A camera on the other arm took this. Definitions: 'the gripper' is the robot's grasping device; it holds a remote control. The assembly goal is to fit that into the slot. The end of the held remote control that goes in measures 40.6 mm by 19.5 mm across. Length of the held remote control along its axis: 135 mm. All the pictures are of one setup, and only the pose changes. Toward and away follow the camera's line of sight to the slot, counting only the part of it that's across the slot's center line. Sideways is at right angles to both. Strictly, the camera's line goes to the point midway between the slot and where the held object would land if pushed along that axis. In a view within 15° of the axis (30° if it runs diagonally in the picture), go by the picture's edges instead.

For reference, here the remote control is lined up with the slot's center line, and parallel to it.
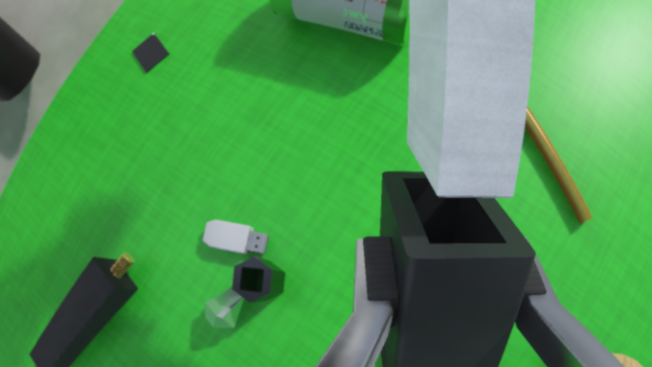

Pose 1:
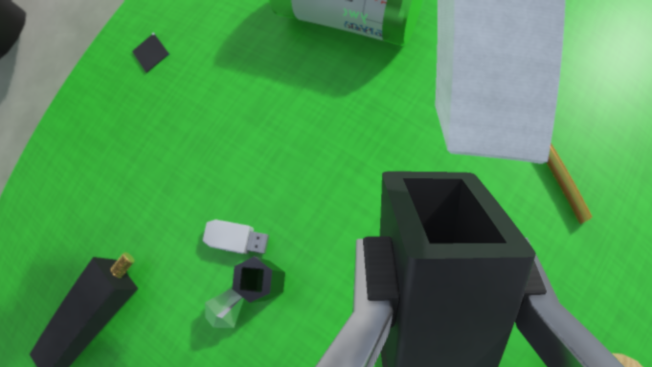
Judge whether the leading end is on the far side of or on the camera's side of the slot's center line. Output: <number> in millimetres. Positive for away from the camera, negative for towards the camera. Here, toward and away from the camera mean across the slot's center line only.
-15.2

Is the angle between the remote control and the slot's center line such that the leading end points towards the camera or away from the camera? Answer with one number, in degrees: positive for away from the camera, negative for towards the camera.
0.0

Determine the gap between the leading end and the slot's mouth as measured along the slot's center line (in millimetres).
27.3

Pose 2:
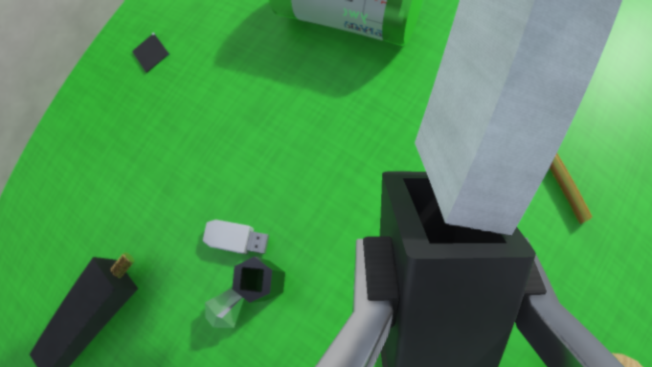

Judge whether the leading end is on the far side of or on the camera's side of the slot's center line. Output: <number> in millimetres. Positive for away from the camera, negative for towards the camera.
1.2

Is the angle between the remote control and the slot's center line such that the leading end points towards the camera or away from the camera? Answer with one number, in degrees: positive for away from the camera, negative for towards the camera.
6.0

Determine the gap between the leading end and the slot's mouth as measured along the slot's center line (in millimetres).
6.2

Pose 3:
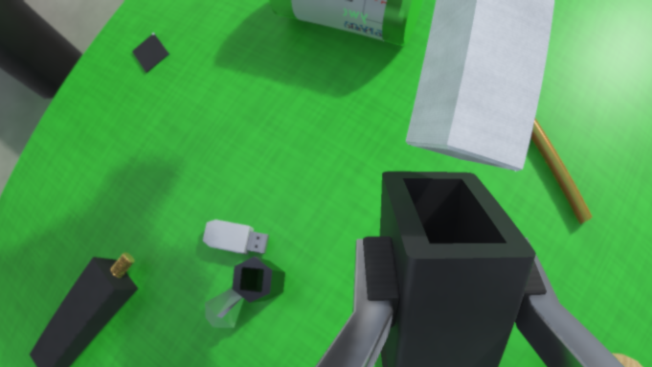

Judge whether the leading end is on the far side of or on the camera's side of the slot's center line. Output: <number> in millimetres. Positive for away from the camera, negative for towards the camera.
-2.9

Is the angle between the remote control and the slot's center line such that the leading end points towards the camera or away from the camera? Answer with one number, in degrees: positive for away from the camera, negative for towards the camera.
-20.1

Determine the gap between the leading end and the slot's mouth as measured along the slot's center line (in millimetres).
16.5

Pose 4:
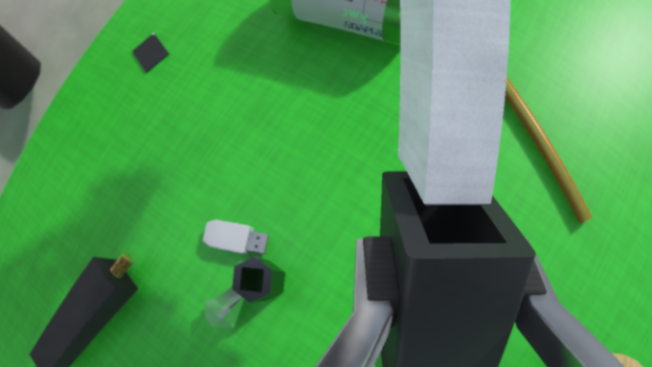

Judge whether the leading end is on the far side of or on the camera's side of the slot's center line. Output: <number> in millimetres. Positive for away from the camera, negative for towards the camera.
12.8

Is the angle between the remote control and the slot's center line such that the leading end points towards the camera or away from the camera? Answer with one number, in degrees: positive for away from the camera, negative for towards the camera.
-0.5

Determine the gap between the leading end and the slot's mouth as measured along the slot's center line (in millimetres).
3.1

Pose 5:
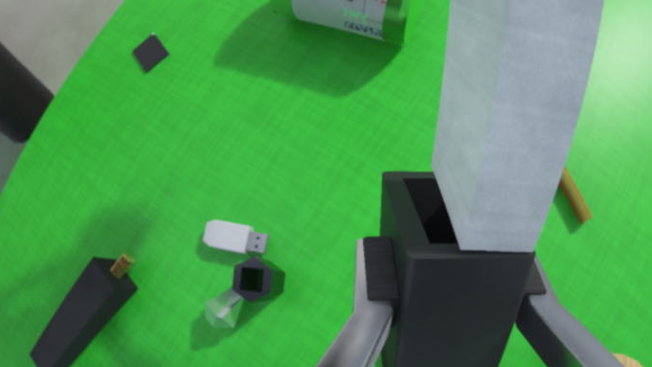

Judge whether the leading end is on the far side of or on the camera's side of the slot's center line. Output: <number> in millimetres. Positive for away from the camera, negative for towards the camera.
-3.6

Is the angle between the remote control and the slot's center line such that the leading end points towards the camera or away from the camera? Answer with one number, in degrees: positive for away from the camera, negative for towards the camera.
7.2

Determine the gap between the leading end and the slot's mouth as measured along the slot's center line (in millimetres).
3.2
